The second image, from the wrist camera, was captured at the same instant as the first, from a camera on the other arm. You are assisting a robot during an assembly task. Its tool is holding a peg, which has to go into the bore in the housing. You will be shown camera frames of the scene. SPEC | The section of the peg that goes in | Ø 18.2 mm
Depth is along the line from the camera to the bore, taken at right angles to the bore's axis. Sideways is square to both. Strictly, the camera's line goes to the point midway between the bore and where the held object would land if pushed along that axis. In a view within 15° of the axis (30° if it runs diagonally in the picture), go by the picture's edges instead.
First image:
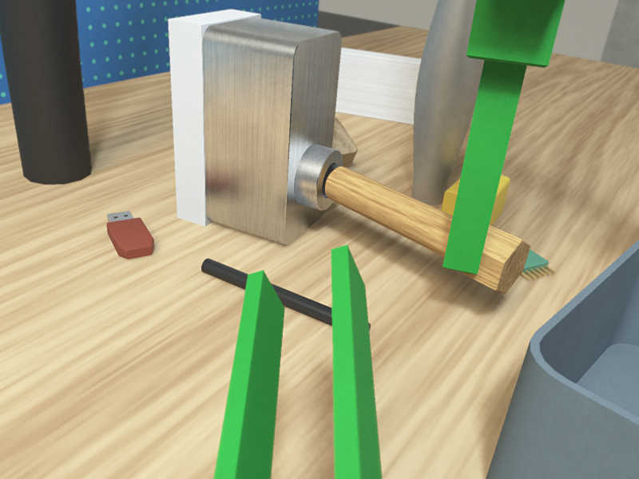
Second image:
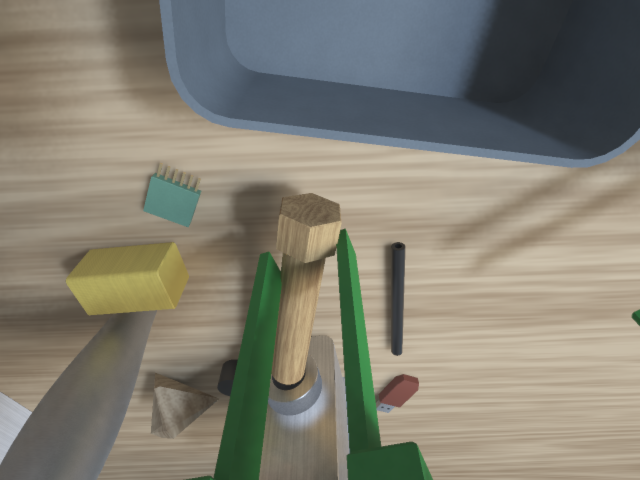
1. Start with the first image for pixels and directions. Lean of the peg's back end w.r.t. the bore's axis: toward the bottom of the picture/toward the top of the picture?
down
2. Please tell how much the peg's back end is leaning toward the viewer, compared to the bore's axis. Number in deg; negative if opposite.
17
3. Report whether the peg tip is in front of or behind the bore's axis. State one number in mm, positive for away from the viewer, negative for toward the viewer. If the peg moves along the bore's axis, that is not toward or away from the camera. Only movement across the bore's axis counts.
0.2
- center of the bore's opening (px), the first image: (330, 180)
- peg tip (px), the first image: (334, 181)
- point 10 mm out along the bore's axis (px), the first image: (347, 185)
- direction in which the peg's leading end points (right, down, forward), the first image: [-0.71, -0.41, 0.57]
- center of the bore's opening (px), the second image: (288, 374)
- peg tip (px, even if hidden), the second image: (287, 371)
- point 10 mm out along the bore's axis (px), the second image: (284, 363)
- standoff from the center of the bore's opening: 2.4 mm
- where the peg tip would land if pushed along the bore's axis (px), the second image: (288, 373)
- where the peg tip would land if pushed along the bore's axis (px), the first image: (330, 180)
